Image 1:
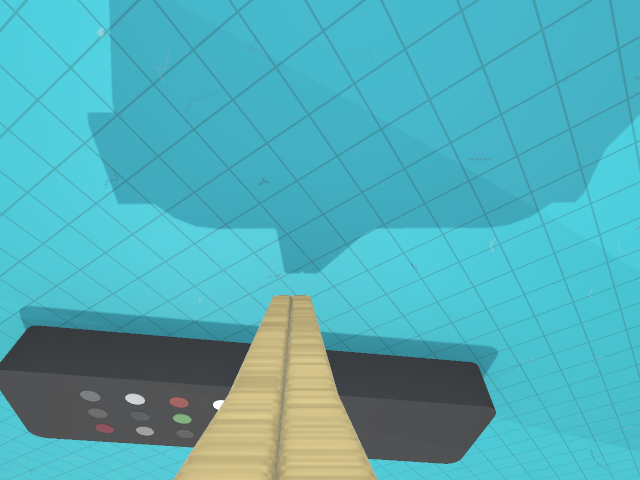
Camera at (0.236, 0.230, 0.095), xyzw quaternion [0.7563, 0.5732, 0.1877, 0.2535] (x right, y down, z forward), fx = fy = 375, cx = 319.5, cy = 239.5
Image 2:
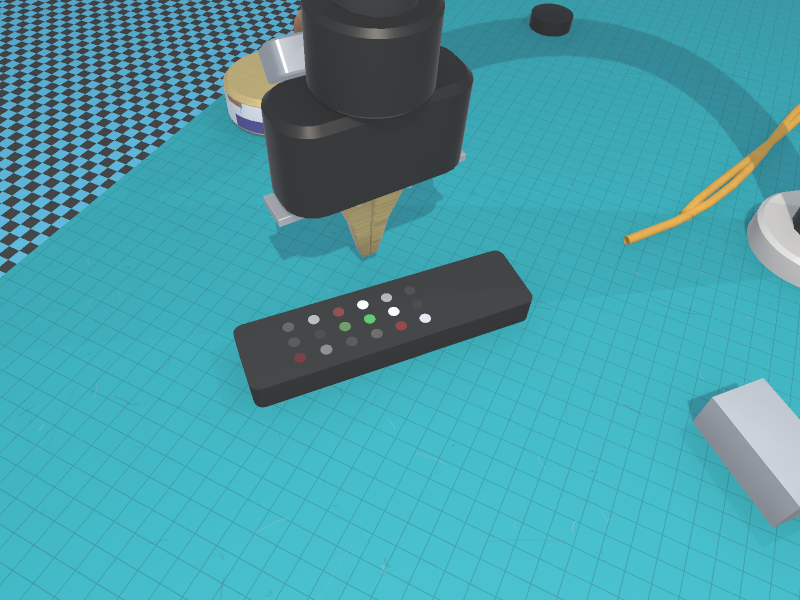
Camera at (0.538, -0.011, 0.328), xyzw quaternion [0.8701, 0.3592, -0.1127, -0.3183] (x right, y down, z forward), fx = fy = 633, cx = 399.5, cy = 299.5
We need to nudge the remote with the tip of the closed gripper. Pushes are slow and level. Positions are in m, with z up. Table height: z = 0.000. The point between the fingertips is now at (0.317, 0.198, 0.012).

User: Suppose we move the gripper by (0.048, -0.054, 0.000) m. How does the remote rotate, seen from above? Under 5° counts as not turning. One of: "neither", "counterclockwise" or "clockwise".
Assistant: counterclockwise

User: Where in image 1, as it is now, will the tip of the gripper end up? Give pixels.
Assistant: (205, 405)

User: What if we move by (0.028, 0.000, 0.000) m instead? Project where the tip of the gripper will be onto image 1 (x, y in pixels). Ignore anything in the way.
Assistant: (316, 355)
